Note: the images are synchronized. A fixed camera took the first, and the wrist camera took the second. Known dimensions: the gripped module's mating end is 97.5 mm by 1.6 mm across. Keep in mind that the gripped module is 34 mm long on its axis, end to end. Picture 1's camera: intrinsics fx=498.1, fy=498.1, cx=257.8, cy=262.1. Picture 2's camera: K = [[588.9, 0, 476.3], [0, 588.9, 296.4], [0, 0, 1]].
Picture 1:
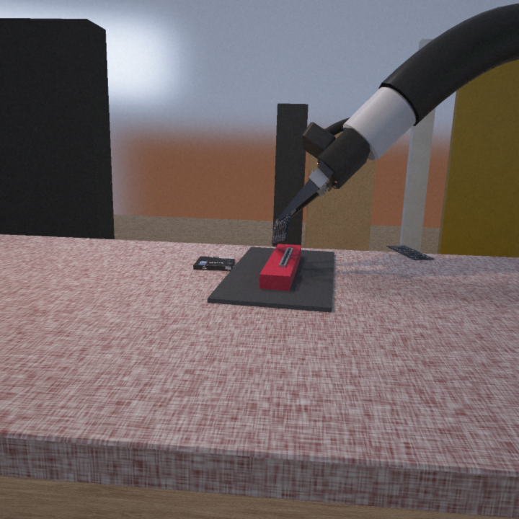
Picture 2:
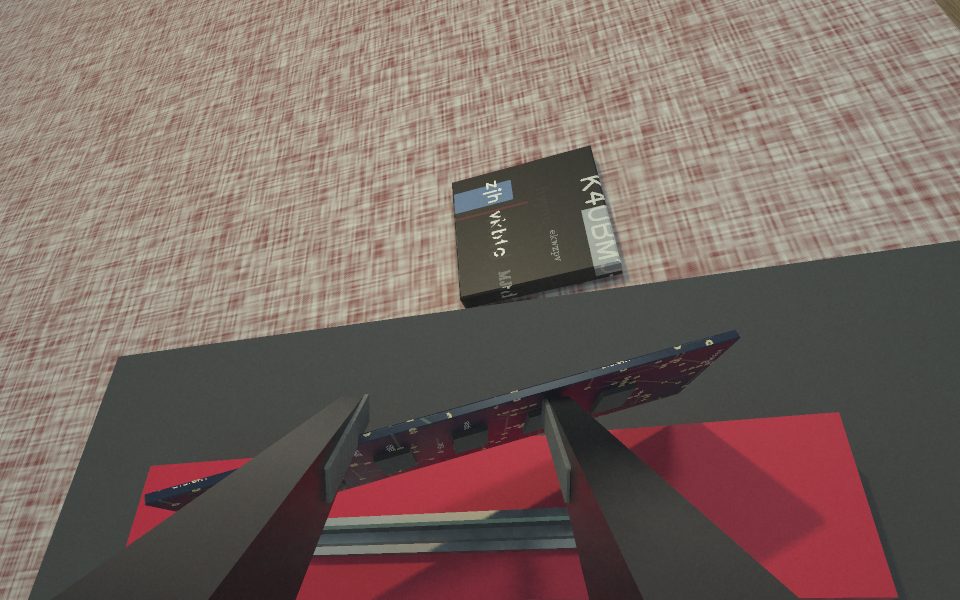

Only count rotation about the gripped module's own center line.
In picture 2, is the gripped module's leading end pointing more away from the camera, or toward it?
away
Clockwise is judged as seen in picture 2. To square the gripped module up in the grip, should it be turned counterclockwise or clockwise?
clockwise
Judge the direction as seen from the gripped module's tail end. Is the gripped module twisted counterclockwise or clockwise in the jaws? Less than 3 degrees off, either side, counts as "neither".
counterclockwise
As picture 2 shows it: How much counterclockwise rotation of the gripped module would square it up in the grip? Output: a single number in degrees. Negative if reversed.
-16
